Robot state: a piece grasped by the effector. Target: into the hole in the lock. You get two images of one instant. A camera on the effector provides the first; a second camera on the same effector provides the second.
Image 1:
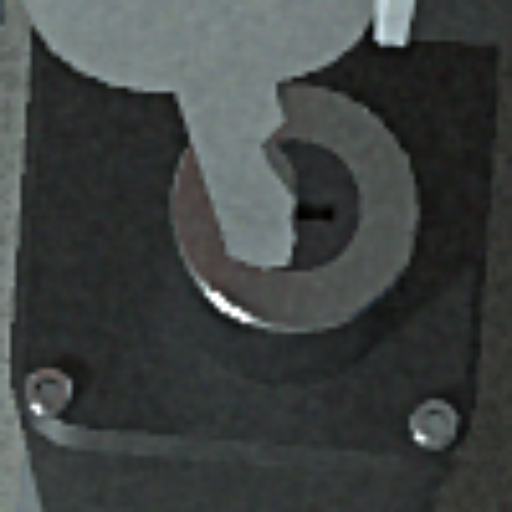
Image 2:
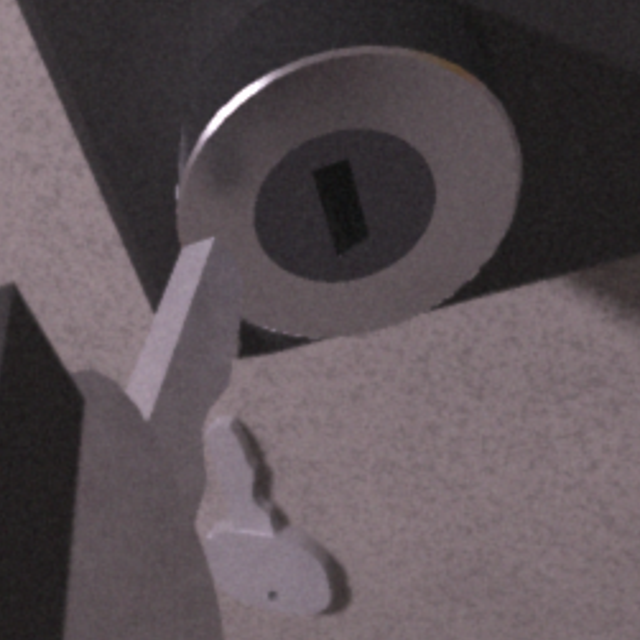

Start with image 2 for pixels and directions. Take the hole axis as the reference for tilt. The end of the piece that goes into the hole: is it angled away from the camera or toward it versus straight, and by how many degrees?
Away from the camera, 10°
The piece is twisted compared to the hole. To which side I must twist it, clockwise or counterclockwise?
Clockwise
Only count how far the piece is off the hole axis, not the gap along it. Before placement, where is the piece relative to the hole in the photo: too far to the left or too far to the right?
It's too far to the left.
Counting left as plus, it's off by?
10.0 mm
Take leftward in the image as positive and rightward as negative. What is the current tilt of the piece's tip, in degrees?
-7°
